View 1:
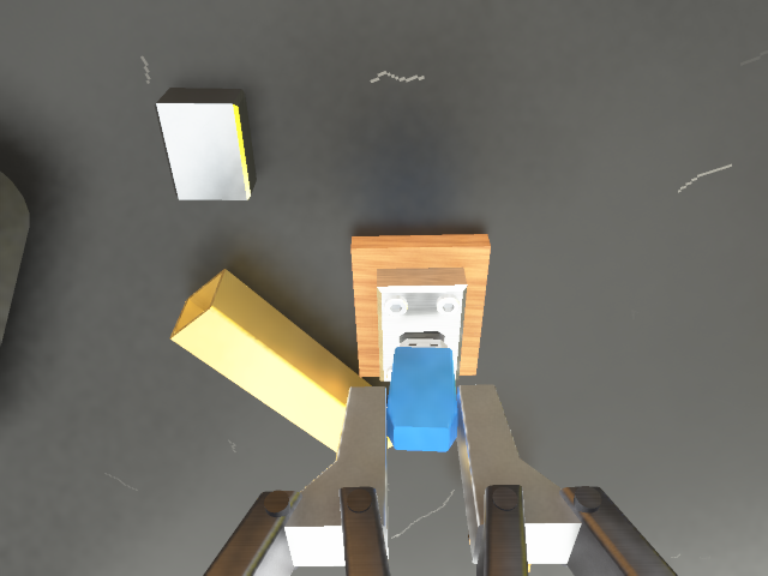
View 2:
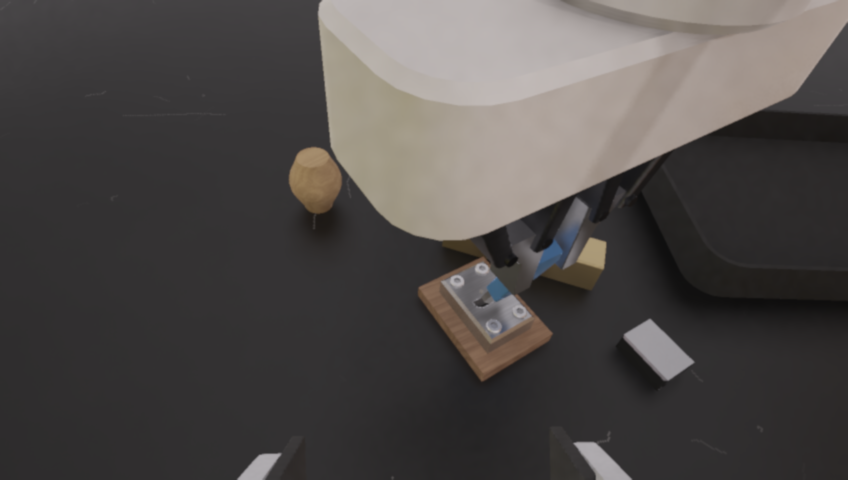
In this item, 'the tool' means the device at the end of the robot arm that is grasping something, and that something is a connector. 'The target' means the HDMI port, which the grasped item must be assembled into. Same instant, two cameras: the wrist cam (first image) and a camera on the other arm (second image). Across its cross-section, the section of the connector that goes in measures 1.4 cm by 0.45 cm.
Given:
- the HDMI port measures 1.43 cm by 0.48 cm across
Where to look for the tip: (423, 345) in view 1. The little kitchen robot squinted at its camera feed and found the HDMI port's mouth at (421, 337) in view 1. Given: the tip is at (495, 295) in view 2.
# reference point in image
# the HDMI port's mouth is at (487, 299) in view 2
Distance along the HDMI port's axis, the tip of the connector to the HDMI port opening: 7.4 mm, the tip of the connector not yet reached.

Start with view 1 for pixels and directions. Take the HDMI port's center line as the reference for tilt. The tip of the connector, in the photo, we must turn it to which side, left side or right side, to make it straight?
left

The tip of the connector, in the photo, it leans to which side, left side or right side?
right

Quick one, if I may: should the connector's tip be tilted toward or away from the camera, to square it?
Toward
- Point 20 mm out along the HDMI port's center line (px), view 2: (495, 273)
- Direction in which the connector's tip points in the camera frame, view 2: [-0.30, 0.46, 0.83]

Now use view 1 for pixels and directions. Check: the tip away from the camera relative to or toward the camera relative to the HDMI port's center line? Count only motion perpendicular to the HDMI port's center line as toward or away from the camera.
Toward

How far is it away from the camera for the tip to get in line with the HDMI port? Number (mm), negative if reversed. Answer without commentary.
3.4
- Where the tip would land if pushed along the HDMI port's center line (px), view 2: (492, 304)
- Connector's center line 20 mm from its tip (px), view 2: (515, 278)
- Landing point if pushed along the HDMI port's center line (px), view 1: (422, 328)
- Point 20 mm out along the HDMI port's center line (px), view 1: (425, 385)
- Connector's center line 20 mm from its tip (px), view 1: (422, 378)

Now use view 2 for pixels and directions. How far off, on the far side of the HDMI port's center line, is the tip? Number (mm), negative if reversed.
-2.1

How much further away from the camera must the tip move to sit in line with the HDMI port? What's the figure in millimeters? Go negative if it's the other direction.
2.1

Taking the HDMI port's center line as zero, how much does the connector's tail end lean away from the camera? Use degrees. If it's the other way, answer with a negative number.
-8.3
